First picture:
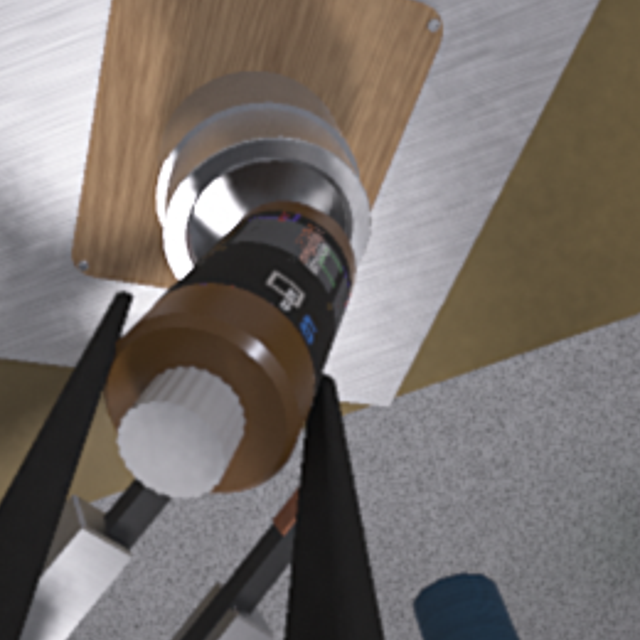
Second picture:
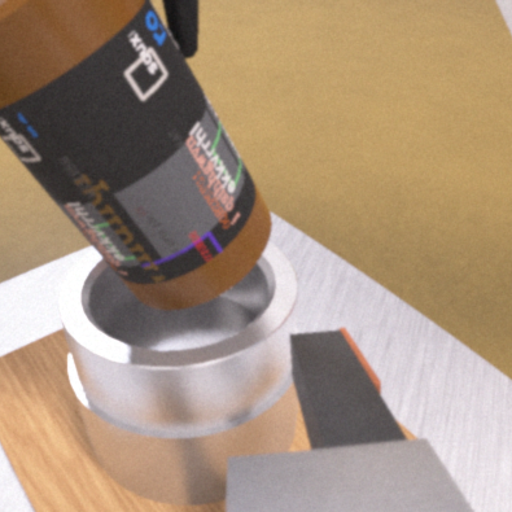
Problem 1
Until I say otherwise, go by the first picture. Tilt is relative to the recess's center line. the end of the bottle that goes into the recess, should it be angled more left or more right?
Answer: left

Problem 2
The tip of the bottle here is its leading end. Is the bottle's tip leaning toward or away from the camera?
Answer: It's leaning away from the camera.

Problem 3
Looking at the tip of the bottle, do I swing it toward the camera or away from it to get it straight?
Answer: Toward

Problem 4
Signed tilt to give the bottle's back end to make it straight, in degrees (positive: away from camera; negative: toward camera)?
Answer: +17°

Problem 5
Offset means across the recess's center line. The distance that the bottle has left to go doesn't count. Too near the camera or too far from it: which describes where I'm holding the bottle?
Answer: Too far from it.

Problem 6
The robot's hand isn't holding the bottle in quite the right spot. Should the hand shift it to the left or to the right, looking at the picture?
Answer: It should shift it to the left.

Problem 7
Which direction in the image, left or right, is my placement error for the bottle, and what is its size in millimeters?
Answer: Right, 4 mm
